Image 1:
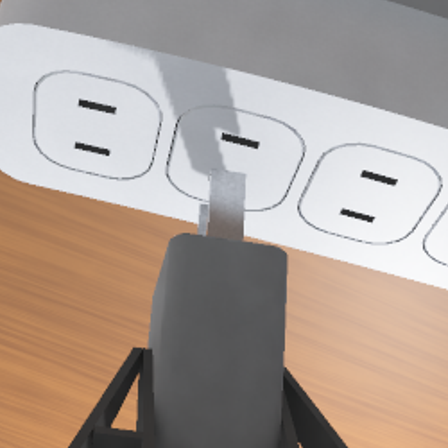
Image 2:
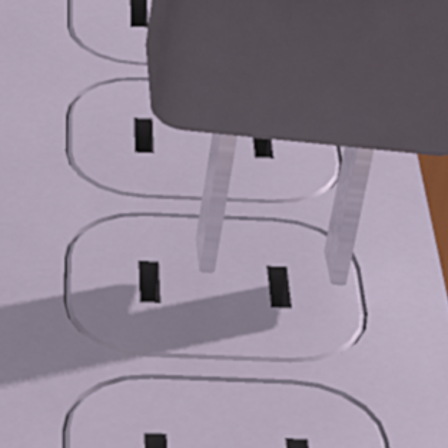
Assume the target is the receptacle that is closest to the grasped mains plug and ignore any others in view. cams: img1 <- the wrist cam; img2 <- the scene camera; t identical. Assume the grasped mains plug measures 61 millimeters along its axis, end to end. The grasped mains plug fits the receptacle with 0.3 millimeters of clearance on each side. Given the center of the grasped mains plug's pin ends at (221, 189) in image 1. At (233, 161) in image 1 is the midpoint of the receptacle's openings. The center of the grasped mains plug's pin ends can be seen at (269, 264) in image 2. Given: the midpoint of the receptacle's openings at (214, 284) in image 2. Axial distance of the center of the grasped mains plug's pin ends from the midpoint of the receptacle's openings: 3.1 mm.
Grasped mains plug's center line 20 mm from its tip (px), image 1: (215, 286)
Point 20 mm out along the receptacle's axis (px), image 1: (216, 252)
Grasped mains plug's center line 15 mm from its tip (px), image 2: (295, 124)
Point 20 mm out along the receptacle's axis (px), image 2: (233, 109)
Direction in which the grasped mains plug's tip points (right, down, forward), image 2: [-0.12, 0.83, 0.54]
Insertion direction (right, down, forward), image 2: [-0.05, 0.77, 0.64]
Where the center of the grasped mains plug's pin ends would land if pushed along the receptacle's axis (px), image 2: (266, 290)
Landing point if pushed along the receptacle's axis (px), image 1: (224, 176)
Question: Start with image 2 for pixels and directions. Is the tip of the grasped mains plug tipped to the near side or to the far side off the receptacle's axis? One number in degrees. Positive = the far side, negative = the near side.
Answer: -7.2
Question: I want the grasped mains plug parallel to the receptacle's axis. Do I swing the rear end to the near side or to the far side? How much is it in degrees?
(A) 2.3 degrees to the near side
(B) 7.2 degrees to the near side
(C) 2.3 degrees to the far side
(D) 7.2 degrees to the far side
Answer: B
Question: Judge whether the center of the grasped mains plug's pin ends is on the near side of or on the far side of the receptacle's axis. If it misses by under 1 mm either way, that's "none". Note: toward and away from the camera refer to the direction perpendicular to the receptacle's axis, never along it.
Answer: none
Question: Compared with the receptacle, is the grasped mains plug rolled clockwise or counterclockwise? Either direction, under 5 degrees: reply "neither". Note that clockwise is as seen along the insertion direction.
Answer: neither
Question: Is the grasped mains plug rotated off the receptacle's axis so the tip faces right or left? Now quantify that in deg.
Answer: 2.8 degrees left
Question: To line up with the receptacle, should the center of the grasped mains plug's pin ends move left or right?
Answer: Left
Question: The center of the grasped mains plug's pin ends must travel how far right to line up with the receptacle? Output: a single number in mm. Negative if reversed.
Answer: -5.1
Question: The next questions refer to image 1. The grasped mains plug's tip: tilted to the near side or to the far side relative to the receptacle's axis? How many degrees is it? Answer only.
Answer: 4.2 degrees to the near side
